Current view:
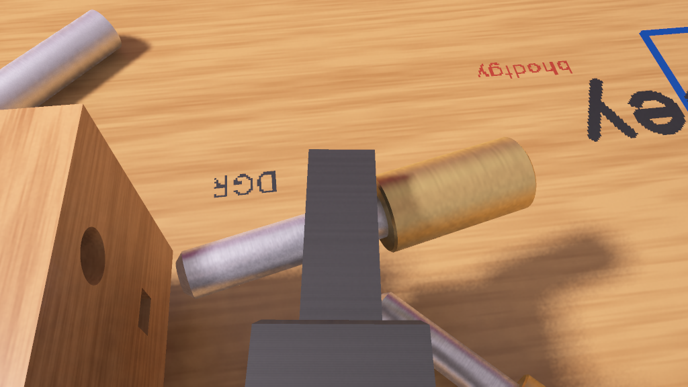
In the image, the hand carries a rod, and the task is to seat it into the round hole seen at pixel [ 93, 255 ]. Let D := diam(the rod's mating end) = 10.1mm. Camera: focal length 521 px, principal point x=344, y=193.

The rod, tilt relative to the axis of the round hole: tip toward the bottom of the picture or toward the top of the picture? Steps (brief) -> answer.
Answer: Tip at x=180, y=277
50 mm back along its center line: x=405, y=206
If it were straight, that would be at x=423, y=253
The difference has a component of 49.1 px toward the top of the picture
At about 4.66 px/mm, that's 49.1 / 4.66 = 10.5 mm
Its tail end leans asin(10.5 / 50) = 12° that way, so its tip points toward the bottom of the picture
So: Down

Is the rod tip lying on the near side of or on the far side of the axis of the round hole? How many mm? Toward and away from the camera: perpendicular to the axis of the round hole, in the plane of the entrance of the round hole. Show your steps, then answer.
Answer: Tip at x=180, y=277, round hole at x=93, y=255
Gap along the axis ≈ 12.0 mm
Pushed straight in, it lands at x=119, y=283
Its miss has a component of 24.9 px to the far side
Scale that way ≈ 2.1 px/mm
Offset = 24.9 / 2.1 = 11.9 mm
So: Far side, 11.9 mm

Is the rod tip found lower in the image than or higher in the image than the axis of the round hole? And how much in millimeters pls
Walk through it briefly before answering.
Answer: Tip at x=180, y=277, round hole at x=93, y=255
Gap along the axis ≈ 12.0 mm
Pushed straight in, it lands at x=119, y=283
Its miss has a component of 30.1 px toward the bottom of the picture
Scale that way ≈ 5.3 px/mm
Offset = 30.1 / 5.3 = 5.7 mm
So: Lower, 5.7 mm

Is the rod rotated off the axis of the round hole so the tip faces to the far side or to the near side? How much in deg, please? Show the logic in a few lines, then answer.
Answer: If it were straight, the rod would be seen about 76° from end-on
It's seen about 83° from end-on
Its tail end leans 83 - 76 = 7° to the far side, so its tip points to the near side
So: Near side, 7 degrees
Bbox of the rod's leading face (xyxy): [175, 262, 185, 293]
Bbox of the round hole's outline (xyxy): [80, 226, 105, 285]
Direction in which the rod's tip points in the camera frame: [-0.94, 0.28, -0.21]
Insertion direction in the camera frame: [-0.99, 0.09, -0.06]
